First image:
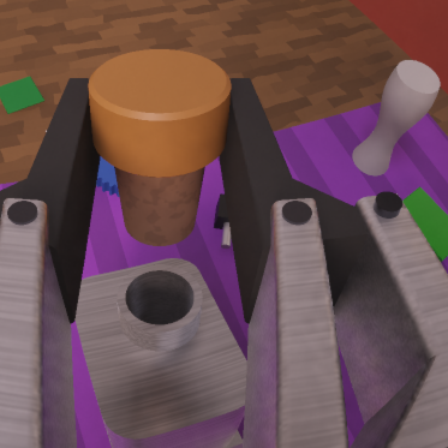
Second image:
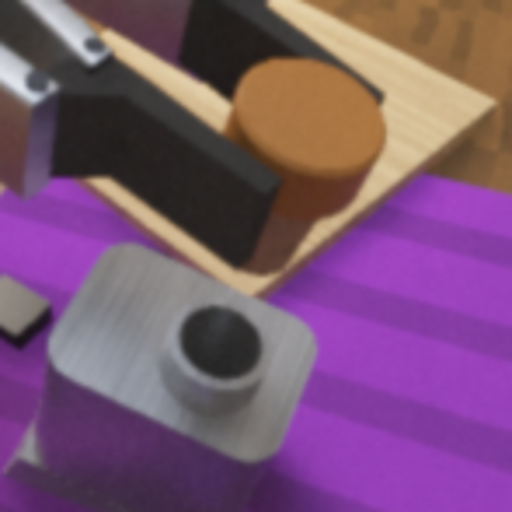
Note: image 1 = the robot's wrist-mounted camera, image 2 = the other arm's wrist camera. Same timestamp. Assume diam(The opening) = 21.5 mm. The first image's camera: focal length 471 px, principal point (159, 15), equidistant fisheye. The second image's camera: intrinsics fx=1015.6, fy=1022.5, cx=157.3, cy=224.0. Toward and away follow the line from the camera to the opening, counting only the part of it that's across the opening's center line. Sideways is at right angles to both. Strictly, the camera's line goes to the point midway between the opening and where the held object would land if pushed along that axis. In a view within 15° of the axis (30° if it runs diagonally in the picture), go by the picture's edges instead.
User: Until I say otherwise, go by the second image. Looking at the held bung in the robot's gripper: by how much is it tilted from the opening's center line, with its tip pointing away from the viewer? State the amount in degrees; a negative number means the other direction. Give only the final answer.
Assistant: 1

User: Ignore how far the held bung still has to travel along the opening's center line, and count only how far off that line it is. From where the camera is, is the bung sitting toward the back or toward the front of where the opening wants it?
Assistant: back

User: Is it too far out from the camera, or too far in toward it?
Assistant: Too far out from the camera, 0.6 mm.

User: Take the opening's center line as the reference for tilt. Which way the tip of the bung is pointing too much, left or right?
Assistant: It points too much to the left.

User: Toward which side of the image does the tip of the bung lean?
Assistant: Left
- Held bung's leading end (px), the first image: (159, 220)
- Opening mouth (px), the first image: (159, 296)
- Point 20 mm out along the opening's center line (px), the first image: (159, 259)
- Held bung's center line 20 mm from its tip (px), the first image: (159, 160)
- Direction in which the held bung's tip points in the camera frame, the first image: [0.00, 0.93, 0.36]
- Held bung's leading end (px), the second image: (253, 242)
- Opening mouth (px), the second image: (220, 341)
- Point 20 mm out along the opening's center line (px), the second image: (239, 296)
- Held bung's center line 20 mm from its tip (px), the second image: (279, 185)
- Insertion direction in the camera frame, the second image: [-0.17, 0.61, 0.77]
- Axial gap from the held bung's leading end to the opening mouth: 39.2 mm
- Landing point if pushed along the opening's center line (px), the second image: (215, 337)
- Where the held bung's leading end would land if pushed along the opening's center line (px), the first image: (159, 301)
